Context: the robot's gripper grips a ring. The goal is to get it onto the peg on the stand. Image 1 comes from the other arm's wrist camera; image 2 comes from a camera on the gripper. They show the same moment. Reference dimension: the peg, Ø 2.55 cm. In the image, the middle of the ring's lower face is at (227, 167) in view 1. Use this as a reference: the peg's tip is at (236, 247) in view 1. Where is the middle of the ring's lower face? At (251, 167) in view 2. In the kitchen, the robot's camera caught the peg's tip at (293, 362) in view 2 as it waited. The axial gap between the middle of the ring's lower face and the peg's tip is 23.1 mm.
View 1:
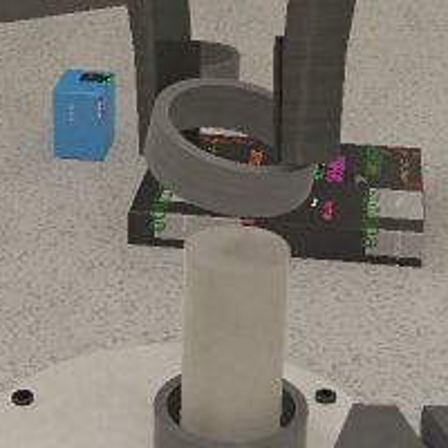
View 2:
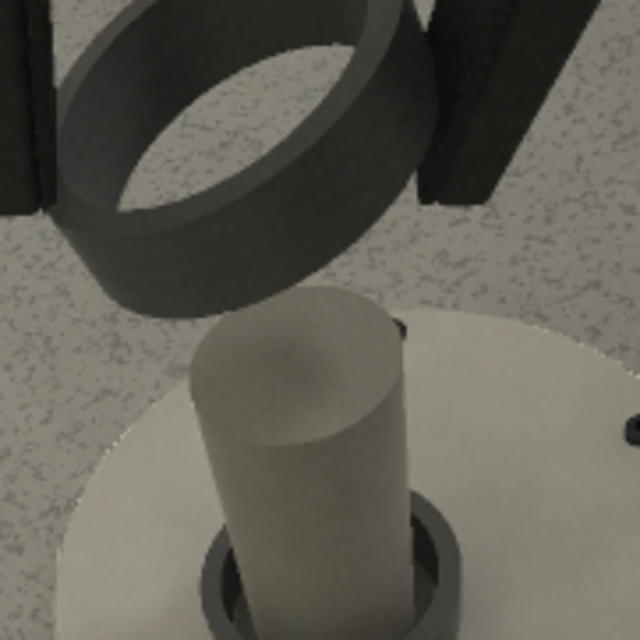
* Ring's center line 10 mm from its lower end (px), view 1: (237, 130)
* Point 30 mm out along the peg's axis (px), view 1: (241, 132)
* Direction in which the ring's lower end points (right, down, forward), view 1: [-0.20, 0.79, 0.57]
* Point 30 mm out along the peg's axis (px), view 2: (257, 139)
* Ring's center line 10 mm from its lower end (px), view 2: (210, 90)
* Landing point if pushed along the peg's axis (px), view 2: (278, 331)
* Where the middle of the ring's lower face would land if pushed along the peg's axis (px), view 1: (224, 256)

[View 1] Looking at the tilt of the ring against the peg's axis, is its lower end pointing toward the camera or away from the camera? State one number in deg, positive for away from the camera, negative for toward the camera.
+9

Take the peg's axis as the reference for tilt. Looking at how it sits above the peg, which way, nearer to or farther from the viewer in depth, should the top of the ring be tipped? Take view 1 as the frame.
Away from the viewer

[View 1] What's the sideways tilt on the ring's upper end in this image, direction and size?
Right, 12°

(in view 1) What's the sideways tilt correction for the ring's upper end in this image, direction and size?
Left, 12°

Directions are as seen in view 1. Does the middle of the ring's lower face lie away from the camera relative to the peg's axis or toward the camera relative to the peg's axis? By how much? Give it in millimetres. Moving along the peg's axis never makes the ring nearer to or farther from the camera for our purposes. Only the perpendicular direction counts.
Toward, 4.9 mm

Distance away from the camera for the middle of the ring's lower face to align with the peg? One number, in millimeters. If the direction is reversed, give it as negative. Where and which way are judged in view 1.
+4.9
